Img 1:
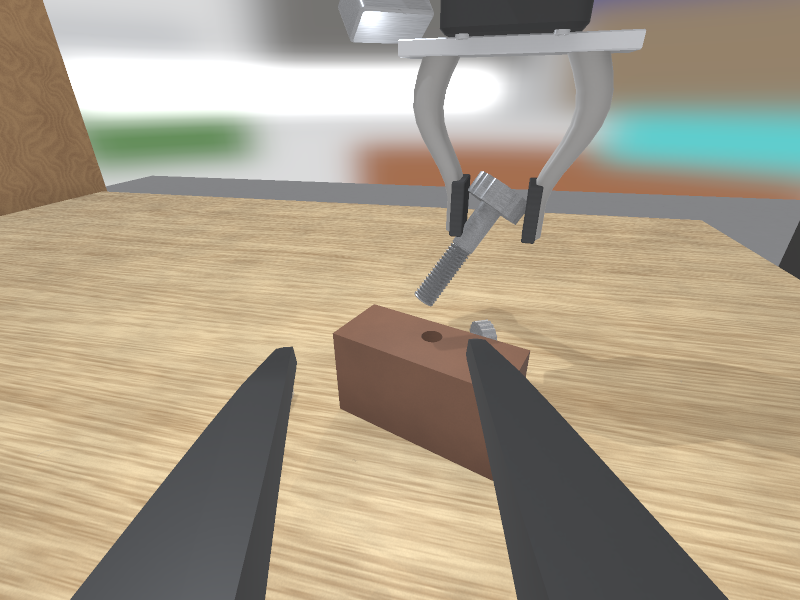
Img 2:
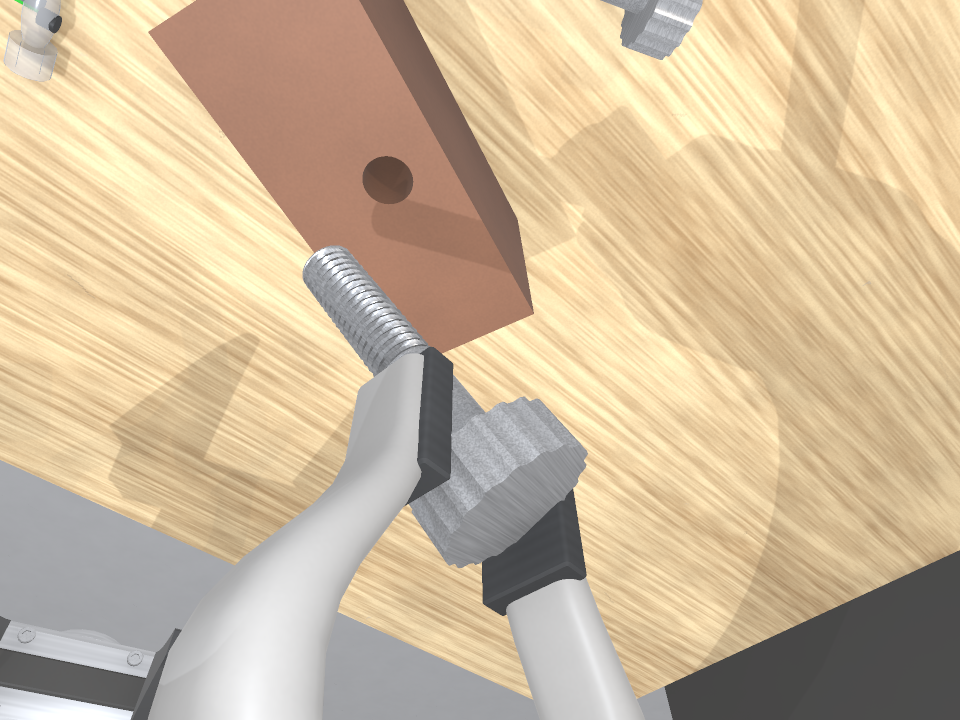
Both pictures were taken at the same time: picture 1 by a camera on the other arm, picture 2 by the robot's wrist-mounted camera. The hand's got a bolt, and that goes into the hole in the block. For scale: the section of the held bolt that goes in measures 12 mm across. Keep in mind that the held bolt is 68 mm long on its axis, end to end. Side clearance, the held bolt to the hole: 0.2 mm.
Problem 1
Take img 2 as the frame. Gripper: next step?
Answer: Swing the bolt's rear end 35° to the left, pivoting on its leading end. Move the bolt 8.8 mm to the right and 9.6 mm nearer to the camera. Then slide it straight in.
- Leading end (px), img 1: (423, 299)
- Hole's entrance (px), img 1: (431, 336)
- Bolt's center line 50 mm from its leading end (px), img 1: (482, 219)
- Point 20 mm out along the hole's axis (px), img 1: (432, 306)
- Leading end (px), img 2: (326, 267)
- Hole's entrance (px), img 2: (387, 180)
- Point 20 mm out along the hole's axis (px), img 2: (381, 217)
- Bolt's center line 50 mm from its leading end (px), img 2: (457, 431)
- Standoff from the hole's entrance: 30.0 mm
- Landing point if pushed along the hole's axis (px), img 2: (344, 205)
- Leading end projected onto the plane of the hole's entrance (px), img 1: (421, 347)
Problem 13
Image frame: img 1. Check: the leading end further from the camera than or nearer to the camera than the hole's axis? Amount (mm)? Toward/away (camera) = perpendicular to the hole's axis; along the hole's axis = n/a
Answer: Nearer, 11.8 mm
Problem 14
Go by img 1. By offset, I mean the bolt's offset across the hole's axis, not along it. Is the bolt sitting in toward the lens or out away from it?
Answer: in
